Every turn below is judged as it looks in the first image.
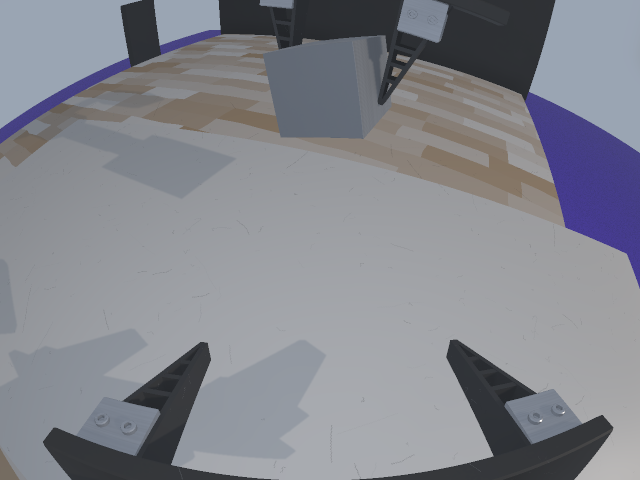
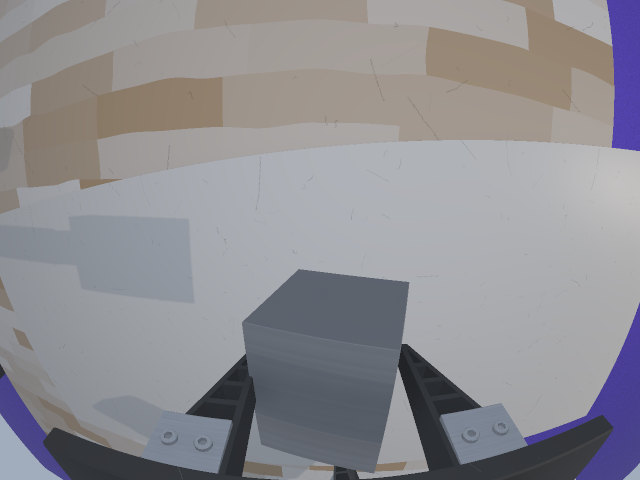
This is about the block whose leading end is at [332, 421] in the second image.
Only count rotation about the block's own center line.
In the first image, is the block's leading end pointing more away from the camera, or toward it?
toward

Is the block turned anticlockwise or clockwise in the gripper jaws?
anticlockwise
